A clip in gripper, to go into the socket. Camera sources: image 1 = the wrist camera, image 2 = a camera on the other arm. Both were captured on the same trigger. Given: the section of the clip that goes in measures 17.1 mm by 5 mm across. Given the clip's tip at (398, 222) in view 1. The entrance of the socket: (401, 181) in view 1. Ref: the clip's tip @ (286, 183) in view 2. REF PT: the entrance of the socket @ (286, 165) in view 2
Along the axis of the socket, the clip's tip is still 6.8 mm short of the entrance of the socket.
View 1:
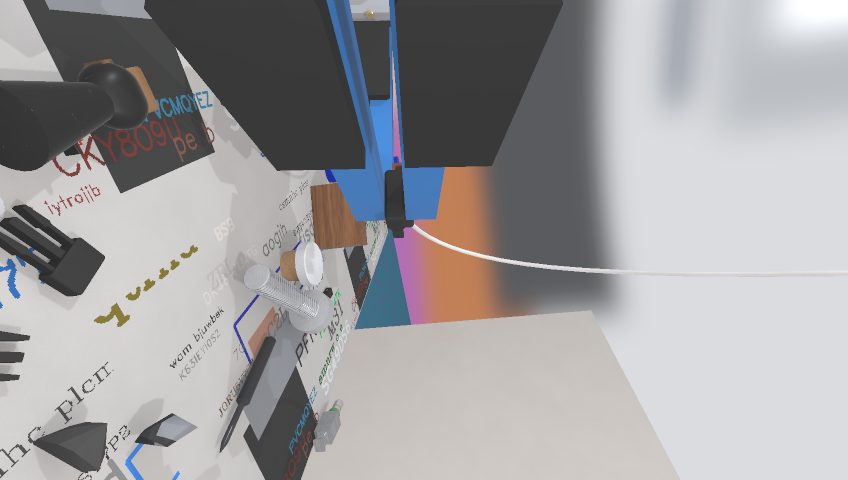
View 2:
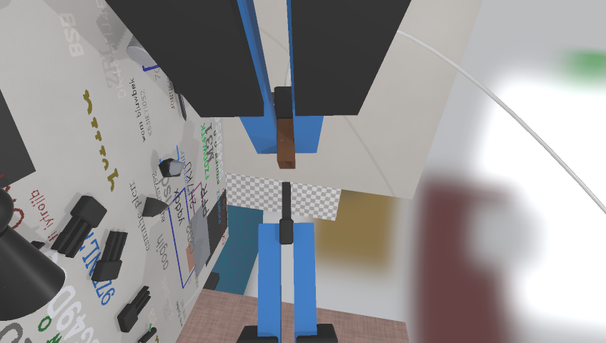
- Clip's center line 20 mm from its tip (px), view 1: (396, 208)
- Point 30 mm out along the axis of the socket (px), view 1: (398, 154)
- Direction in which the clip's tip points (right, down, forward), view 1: [-0.02, 0.26, 0.97]
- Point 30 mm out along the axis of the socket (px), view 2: (287, 220)
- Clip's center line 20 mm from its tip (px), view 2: (286, 215)
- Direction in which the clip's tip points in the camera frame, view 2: [-0.02, -0.98, 0.19]
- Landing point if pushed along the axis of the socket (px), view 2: (286, 173)
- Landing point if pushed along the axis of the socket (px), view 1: (399, 226)
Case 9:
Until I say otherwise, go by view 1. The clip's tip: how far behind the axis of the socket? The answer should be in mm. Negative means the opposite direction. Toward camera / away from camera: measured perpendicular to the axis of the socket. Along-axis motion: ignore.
-23.7
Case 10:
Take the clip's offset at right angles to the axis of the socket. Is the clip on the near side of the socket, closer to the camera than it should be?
Yes
